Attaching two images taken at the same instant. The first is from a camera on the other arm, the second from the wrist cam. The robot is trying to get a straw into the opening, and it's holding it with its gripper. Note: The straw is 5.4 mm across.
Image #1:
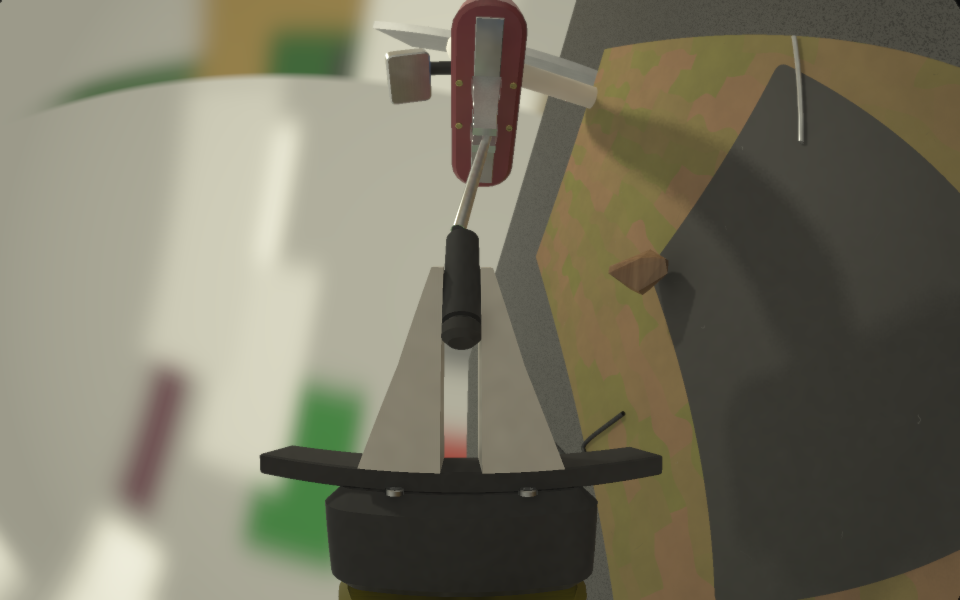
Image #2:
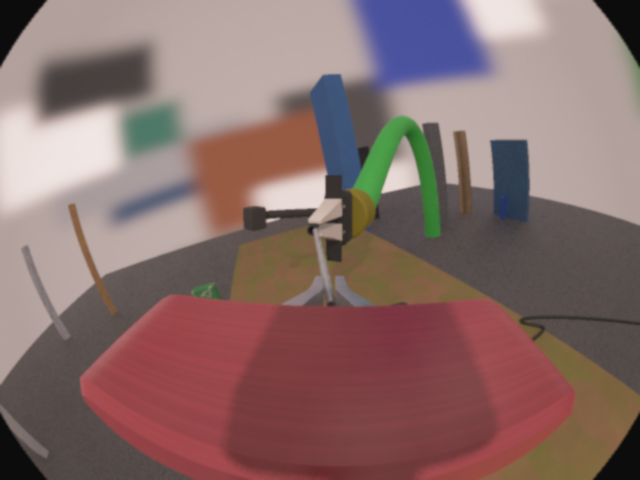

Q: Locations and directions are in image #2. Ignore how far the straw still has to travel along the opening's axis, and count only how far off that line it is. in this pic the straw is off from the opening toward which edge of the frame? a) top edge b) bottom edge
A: a
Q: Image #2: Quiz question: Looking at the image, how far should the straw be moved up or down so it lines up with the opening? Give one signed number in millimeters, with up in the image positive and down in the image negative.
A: -2 mm
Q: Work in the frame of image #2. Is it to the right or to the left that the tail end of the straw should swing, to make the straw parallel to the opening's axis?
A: left
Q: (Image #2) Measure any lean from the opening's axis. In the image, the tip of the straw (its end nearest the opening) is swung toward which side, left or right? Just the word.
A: left
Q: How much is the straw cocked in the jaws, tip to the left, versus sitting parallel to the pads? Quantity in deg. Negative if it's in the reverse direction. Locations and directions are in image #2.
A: 9
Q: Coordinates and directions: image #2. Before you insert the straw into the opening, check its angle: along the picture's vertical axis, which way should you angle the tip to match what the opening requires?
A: Down
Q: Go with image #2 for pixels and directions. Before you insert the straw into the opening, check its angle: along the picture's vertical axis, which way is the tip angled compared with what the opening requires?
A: Up
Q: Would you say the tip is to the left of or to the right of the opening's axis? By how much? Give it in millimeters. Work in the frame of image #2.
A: 5 mm right
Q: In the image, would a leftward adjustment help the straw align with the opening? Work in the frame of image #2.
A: Yes
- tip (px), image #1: (458, 230)
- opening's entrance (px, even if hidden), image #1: (462, 240)
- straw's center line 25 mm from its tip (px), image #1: (468, 196)
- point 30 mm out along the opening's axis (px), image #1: (463, 186)
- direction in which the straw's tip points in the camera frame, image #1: [-0.12, 0.72, -0.68]
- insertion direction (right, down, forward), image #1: [0.02, 0.82, -0.58]
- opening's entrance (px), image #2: (312, 230)
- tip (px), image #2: (315, 230)
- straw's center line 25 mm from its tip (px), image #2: (317, 241)
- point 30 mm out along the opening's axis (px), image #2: (309, 237)
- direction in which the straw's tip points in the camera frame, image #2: [-0.09, -0.39, 0.92]
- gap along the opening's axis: 10 mm
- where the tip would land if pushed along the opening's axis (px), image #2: (316, 228)
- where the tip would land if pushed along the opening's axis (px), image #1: (457, 250)
